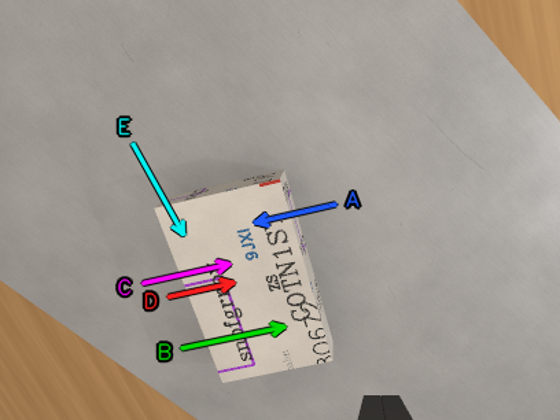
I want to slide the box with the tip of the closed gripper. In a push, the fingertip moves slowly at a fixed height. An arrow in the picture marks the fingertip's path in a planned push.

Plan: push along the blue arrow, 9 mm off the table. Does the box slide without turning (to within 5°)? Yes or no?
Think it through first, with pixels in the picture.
The push goes from [335, 204] to [256, 222].
In the picture, it goes mostly left.
The center of mass is at [252, 280].
The push's line passes above the center of mass.
Pushing left, above the center of mass, turns it counterclockwise.
Answer: No
